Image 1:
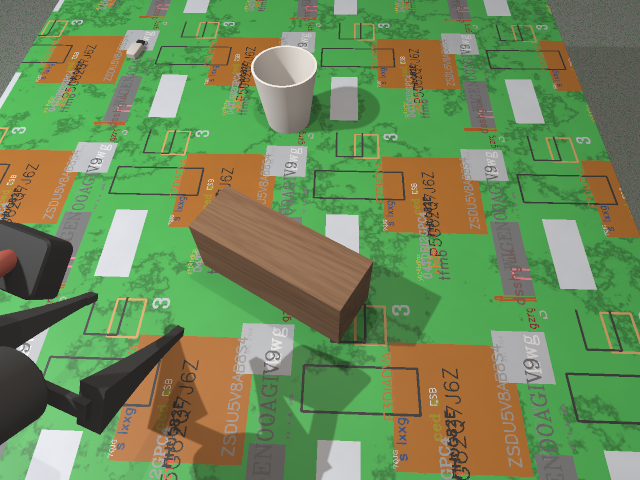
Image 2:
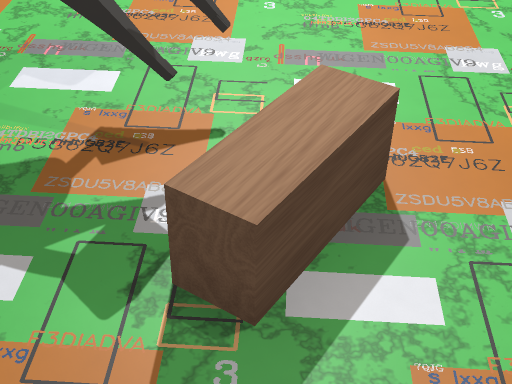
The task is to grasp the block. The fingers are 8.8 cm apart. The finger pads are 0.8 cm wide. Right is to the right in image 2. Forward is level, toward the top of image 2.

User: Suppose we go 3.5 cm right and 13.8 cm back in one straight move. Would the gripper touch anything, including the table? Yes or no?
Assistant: Yes
